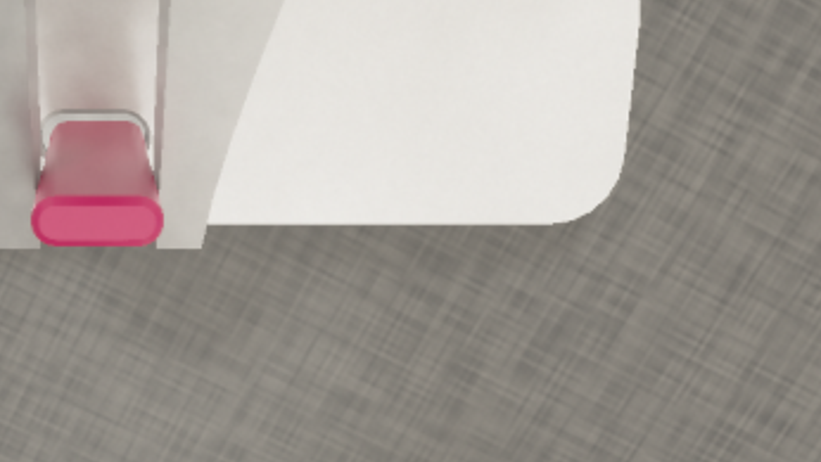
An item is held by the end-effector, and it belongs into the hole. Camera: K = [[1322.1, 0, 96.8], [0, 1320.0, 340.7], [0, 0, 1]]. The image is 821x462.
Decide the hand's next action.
It's lined up and straight, so push it straight in.
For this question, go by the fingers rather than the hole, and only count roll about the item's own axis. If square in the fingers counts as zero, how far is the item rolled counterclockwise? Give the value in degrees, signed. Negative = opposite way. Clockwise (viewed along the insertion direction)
0
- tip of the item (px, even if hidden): (97, 138)
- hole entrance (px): (93, 138)
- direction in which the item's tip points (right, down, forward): [0.00, -0.28, 0.96]
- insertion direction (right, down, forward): [0.00, -0.28, 0.96]
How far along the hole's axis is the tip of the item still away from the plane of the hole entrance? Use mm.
Can't tell exactly when looking along the axis: roughly 0 to 10 mm. A look from the side would settle it.
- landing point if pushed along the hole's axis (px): (97, 136)
